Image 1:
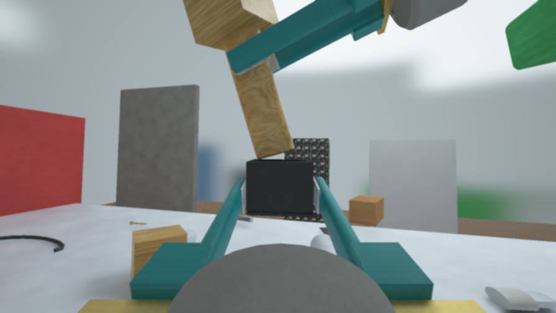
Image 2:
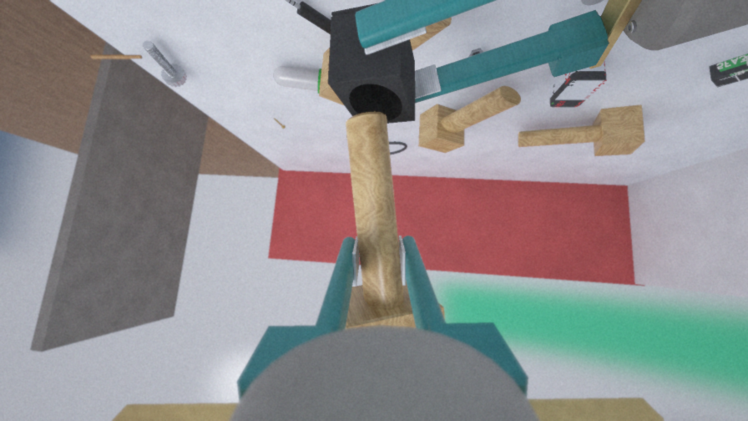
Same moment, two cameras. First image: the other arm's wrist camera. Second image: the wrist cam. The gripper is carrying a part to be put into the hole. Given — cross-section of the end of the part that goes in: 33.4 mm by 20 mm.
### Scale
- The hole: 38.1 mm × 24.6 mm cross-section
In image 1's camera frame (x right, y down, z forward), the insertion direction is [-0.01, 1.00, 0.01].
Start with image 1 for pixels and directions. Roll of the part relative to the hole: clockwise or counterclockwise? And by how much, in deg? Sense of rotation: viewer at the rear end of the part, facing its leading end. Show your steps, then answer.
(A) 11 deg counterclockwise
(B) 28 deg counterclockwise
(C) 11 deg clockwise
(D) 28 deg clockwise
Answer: Across its leading end, its midline runs from (259, 158) to (292, 150)
Matched to the hole, that would run from (256, 159) to (294, 148)
So it's rolled about 28° clockwise
Final answer: D
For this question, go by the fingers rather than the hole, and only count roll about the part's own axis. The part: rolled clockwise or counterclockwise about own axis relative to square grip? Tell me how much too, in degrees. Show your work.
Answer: Across its leading end, its midline runs from (259, 158) to (292, 150)
Square in the fingers, that would run from (257, 159) to (293, 149)
So it's rolled about 14° clockwise
Final answer: clockwise, 14 deg
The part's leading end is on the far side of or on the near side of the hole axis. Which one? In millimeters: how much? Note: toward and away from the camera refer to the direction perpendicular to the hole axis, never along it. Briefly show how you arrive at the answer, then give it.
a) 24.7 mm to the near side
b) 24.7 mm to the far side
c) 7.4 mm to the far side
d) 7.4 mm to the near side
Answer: Image 1: leading end at (275, 154), hole at (281, 160)
Image 2: leading end at (365, 118), hole at (376, 104)
Let g be the gap along the axis, d the offset away from image 1's camera, and s the offset to the right in image 1
s ≈ -4.3 mm
In image 1 it looks 4.5 mm out along the axis: 1.0 g + 0.06 d = 4.5
In image 2 it looks -5.5 mm across the axis (right is positive): -0.94 d - 0.33 s = -5.5
Solving: g = 4.1 mm, d = 7.4 mm
Final answer: c
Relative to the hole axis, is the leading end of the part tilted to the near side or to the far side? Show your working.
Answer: If it were straight, the part would be seen about 88° from end-on
It's seen about 87° from end-on
Its rear end leans 88 - 87 = 1° to the near side, so its leading end points to the far side
Final answer: far side
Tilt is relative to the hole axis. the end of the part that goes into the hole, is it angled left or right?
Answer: right
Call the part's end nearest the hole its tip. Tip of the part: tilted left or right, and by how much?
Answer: Right by 17°
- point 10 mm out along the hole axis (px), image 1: (281, 146)
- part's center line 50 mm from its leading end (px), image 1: (256, 91)
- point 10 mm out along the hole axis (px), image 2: (376, 124)
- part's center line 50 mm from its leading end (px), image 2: (375, 216)
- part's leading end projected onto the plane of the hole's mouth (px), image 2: (365, 110)
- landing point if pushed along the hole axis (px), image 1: (275, 159)
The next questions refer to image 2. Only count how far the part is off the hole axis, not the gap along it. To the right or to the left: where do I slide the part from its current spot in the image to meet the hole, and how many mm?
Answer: To the right, 5.4 mm
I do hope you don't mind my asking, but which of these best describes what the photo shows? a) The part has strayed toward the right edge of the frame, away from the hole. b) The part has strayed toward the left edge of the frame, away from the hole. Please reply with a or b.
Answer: b
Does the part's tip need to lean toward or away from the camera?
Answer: It needs to lean away from the camera.
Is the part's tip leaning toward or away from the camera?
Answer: It's leaning toward the camera.
